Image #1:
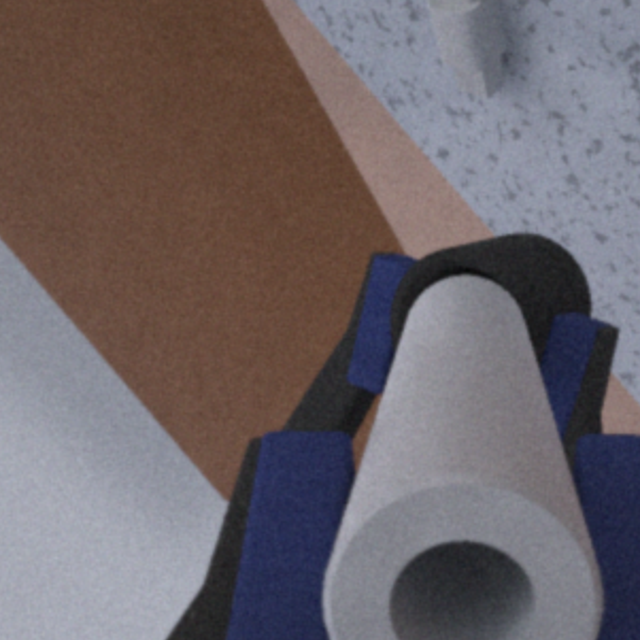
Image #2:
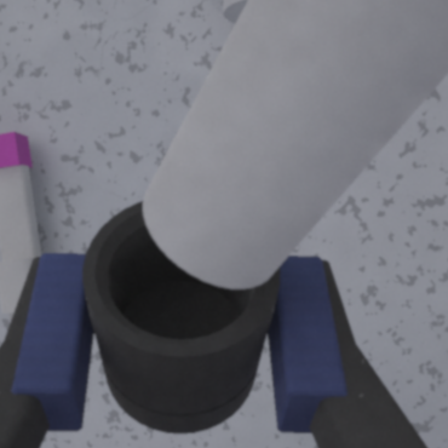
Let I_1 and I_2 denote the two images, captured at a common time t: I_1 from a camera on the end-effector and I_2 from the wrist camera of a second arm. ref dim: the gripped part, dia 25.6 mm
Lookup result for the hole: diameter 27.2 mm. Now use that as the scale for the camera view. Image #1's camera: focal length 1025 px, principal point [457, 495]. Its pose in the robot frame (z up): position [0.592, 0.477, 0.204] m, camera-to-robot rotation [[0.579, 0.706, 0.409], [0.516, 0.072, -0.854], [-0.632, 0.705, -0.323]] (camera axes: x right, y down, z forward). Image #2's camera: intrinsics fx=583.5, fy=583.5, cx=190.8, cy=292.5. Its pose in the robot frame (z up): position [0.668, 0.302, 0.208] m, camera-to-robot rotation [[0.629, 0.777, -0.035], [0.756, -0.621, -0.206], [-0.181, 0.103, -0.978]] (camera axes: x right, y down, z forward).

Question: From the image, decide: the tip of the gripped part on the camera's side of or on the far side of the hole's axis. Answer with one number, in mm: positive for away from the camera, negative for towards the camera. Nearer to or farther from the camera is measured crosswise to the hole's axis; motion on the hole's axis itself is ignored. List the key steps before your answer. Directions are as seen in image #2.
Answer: Image #2: leading end at [213, 227], hole at [181, 268]
Image #1: leading end at [465, 337], hole at [460, 330]
Let g be the gap along the axis, d the offset away from image #2's camera, and s the offset to the right in image #2
s ≈ 5.2 mm
In image #2 it looks 6.9 mm out along the axis: 0.58 g + 0.81 d - 0.03 s = 6.9
In image #1 it looks -0.4 mm out along the axis: 0.46 g - 0.57 d - 0.68 s = -0.4
Solving: g = 9.3 mm, d = 2.0 mm
=> +2.0

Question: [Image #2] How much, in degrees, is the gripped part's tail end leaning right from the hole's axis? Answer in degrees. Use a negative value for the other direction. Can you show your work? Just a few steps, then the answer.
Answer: Leading end at [213, 227]
30 mm back along its center line: [314, 80]
If it were straight, that would be at [225, 76]
The difference has a component of 93.3 px right
At about 7.69 px/mm, that's 93.3 / 7.69 = 12.1 mm
Its tail end leans asin(12.1 / 30) = 24° that way, so its leading end points left
=> +24

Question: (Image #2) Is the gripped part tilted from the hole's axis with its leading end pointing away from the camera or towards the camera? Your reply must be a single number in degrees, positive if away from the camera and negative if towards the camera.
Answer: -8
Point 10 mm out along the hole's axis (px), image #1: [440, 337]
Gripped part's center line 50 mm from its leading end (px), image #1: [464, 394]
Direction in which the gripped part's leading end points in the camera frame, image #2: [-0.43, 0.58, 0.70]
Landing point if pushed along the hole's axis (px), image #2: [210, 260]
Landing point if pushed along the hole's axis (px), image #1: [483, 329]

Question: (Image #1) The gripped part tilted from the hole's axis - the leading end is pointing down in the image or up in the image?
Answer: Up
